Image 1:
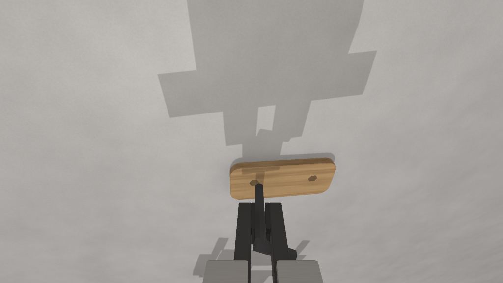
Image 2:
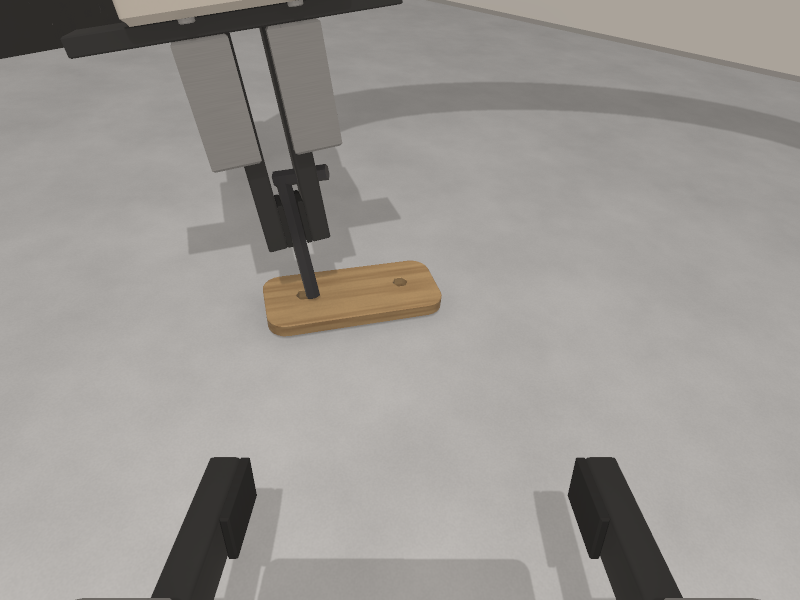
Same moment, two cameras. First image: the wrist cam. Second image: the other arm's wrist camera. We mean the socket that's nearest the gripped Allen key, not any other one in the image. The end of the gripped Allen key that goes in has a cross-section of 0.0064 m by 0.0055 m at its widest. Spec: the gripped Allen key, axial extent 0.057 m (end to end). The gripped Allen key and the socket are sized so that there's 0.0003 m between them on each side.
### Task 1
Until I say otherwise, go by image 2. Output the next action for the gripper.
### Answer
Swing the gripped Allen key's rear end 10° right and 16° to the near side, pivoting on its tip. Roll it 21° counterclockwise, as seen from its rear end. Move the gripped Allen key 0.41 cm left and 0.29 cm to the far side. Then push it straight in.

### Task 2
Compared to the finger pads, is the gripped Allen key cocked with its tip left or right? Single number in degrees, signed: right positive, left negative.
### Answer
0
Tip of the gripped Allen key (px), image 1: (259, 186)
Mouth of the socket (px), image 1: (254, 183)
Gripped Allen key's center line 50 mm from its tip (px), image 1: (261, 240)
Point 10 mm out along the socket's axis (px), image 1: (256, 193)
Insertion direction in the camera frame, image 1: [-0.14, -0.60, 0.79]
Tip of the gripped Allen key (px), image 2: (313, 296)
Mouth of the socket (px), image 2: (304, 294)
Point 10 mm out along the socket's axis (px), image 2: (302, 277)
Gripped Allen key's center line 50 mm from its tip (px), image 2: (284, 187)
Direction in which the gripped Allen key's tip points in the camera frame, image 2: [0.16, 0.88, 0.44]
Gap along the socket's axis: 0.10 cm
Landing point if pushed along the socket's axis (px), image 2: (313, 298)
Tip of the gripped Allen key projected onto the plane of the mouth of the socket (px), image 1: (259, 185)

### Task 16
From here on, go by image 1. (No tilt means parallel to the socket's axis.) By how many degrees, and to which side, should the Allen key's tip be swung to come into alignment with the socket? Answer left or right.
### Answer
5 degrees, left

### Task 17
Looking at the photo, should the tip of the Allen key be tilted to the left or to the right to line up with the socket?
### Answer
To the left.
